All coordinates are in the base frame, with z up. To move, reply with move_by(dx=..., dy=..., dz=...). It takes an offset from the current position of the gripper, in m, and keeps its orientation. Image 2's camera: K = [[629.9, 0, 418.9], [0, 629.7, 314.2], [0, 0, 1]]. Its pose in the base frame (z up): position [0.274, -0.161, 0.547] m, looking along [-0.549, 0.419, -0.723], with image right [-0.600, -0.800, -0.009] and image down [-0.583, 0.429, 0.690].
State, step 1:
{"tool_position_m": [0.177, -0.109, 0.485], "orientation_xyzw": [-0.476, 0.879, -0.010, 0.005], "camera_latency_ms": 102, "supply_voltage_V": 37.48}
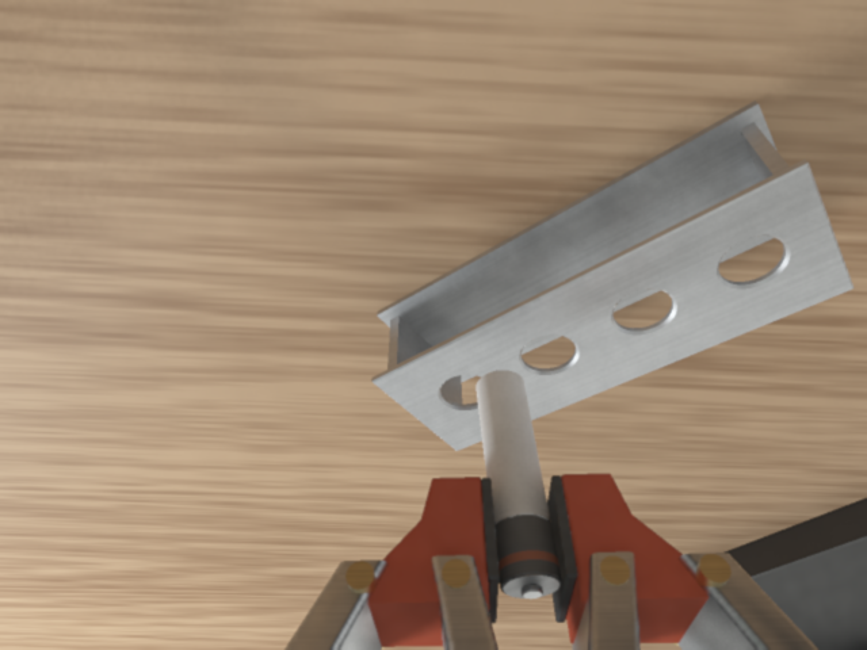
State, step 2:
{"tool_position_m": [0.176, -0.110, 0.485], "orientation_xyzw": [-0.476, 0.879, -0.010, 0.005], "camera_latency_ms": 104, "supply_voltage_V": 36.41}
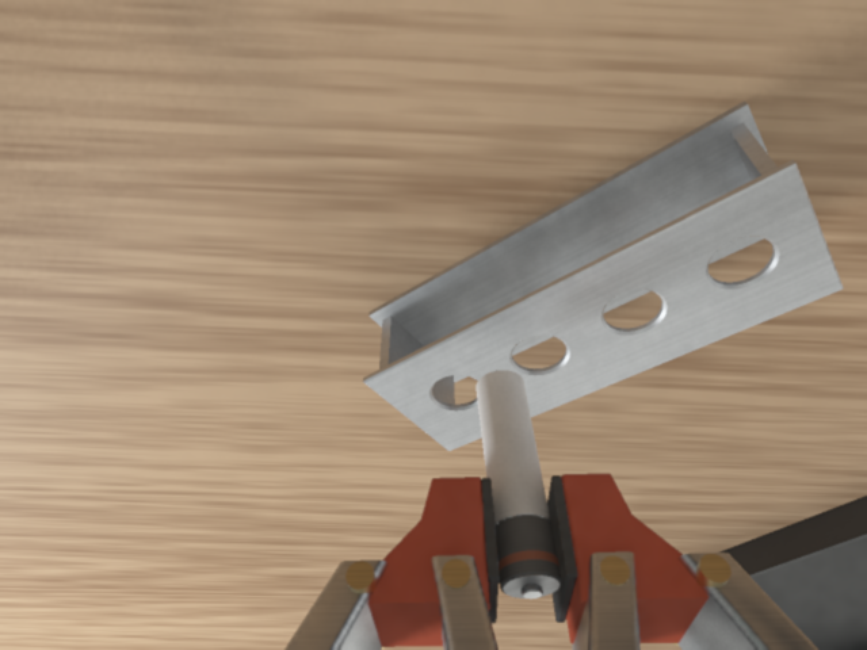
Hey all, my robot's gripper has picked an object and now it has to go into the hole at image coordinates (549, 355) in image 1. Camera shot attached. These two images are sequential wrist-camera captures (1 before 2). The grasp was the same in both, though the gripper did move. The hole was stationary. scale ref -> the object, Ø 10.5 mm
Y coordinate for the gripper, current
-0.110 m

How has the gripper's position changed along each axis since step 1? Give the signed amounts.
[-0.001, -0.001, 0.000]
